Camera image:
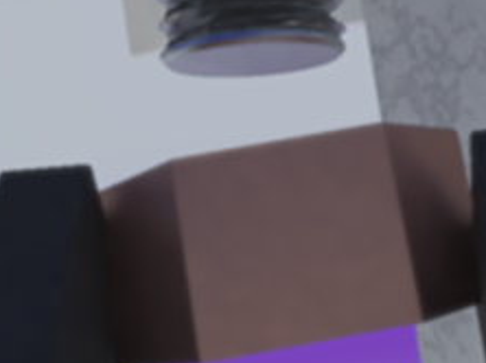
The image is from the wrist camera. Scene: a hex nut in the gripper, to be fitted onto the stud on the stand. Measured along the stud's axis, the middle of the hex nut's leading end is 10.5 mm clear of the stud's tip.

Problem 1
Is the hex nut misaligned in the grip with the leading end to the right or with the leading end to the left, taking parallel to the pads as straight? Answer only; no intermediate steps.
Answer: left
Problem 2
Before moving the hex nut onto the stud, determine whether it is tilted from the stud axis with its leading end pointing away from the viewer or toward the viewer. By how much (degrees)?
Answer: 0°
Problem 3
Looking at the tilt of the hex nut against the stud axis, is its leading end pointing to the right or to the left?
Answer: left
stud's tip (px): x=254, y=61
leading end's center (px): x=277, y=160
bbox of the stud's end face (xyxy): [167, 42, 340, 77]
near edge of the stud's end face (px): x=252, y=43
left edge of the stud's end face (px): x=167, y=67
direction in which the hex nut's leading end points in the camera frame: [-0.18, -0.95, 0.26]
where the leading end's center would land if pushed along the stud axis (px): x=269, y=57
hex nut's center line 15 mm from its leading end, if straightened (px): x=288, y=315
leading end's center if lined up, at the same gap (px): x=261, y=162
